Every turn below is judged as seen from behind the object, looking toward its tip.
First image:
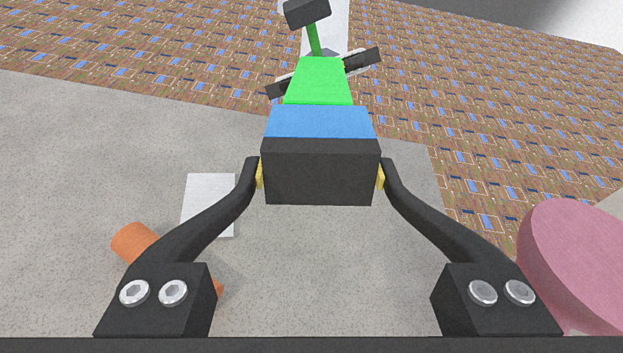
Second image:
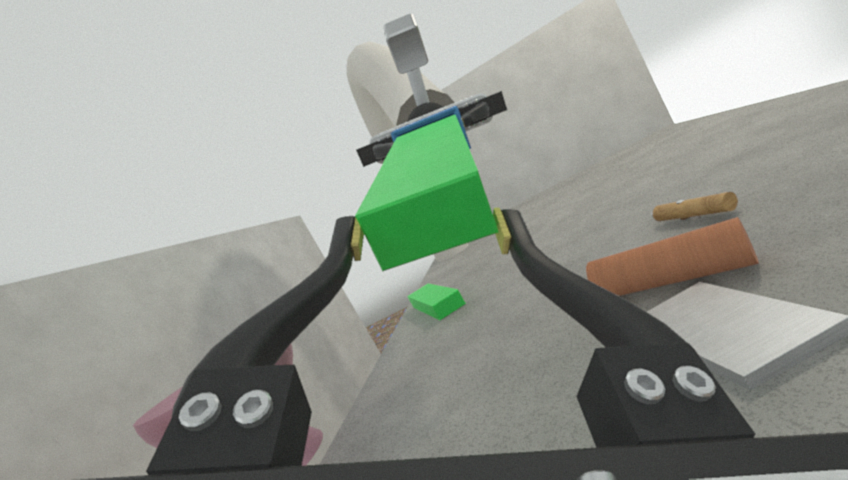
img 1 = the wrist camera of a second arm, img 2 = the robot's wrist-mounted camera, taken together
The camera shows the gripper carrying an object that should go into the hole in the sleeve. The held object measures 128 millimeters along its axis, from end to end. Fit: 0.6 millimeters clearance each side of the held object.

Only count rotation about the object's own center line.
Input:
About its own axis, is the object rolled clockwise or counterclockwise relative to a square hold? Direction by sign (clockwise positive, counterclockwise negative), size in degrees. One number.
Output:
-19.6
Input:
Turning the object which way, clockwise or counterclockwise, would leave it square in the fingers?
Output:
Clockwise
